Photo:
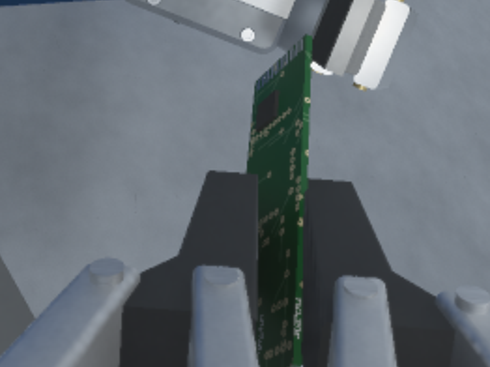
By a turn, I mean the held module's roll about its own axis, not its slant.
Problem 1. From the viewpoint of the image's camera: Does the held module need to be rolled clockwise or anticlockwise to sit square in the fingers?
Anticlockwise
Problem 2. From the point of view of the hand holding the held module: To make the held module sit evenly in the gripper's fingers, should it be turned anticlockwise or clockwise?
Anticlockwise
